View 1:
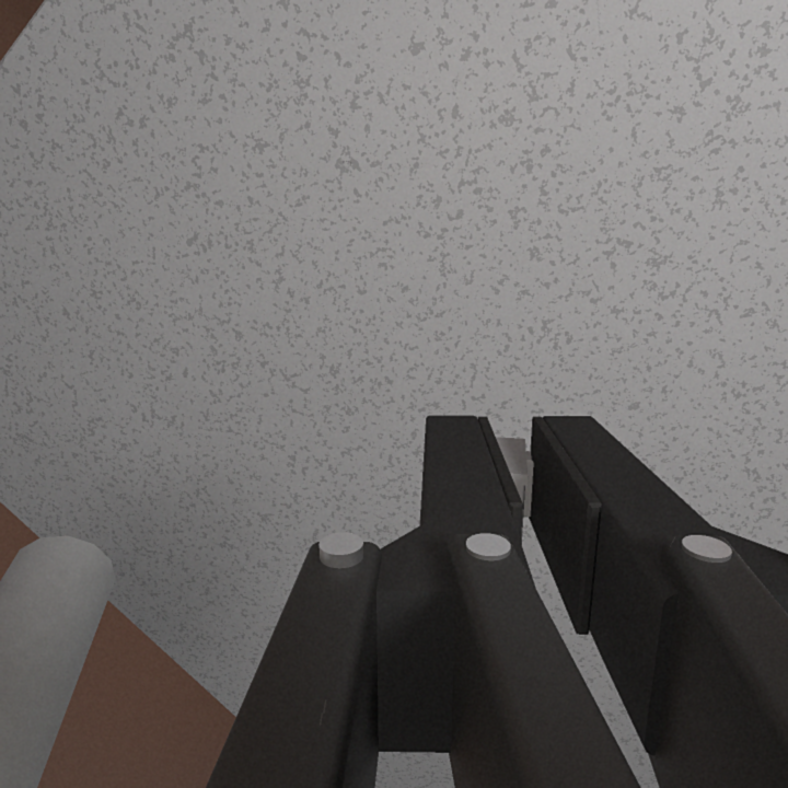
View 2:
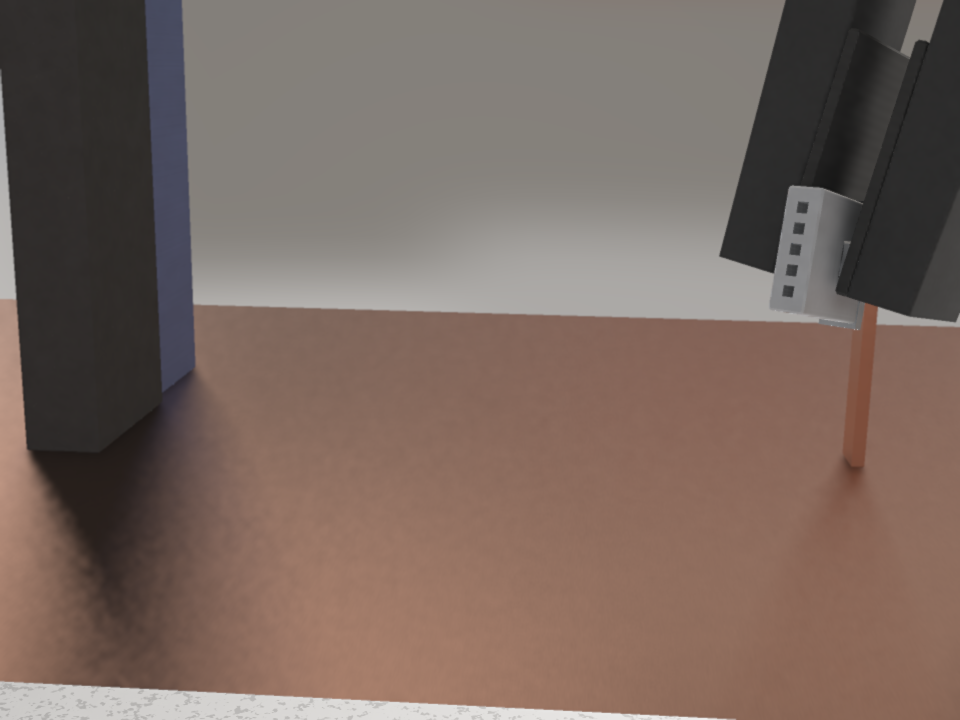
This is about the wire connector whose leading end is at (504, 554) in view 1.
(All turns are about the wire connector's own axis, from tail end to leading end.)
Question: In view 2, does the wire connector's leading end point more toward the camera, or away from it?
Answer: toward

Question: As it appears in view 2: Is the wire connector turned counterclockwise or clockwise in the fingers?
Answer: counterclockwise

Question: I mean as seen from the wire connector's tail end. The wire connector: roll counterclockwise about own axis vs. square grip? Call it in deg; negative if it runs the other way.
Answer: -9

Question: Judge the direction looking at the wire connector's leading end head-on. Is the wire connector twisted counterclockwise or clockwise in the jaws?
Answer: counterclockwise
